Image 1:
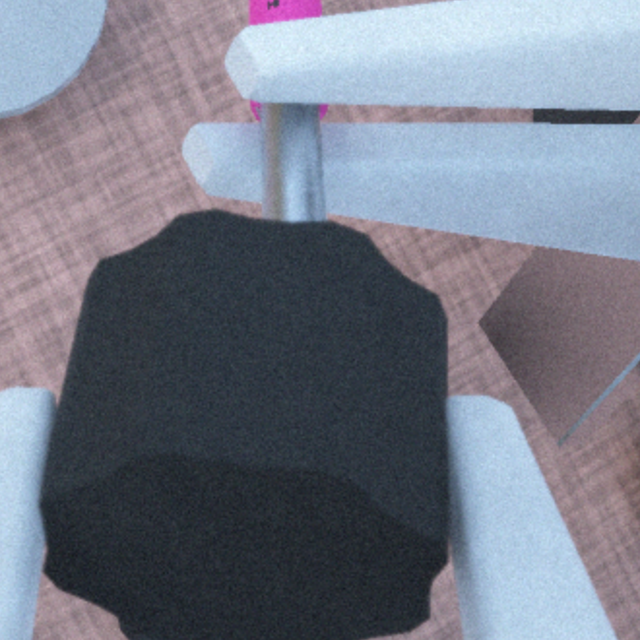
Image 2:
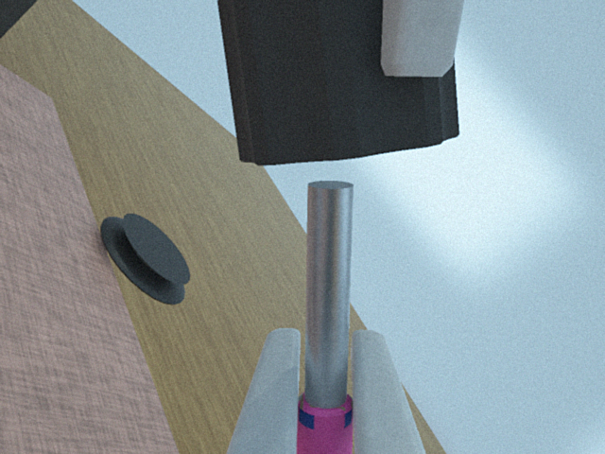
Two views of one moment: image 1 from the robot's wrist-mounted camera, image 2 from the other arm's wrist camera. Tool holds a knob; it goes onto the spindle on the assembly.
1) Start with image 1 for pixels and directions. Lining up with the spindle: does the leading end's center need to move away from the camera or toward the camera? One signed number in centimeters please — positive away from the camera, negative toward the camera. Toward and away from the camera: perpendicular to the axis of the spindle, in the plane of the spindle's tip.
0.36
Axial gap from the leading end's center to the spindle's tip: 0.37 cm
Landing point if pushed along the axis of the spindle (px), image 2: (347, 179)
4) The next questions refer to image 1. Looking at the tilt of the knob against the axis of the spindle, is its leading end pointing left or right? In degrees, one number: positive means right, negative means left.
6
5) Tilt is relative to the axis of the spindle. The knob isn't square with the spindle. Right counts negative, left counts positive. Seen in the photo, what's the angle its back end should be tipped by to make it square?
-6°
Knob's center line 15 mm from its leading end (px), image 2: (334, 23)
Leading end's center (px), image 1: (263, 328)
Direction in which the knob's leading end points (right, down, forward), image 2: [0.12, 0.97, 0.20]
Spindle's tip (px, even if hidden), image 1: (299, 324)
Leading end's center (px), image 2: (348, 149)
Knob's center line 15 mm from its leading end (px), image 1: (242, 508)
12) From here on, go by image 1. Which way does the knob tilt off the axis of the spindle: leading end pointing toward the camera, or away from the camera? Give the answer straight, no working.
Toward
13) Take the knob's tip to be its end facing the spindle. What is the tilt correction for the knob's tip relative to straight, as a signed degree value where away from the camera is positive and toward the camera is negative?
+6°
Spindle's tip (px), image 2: (330, 184)
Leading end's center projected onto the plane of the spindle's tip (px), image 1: (262, 292)
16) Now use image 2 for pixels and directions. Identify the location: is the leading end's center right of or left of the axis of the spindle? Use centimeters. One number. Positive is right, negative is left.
0.20
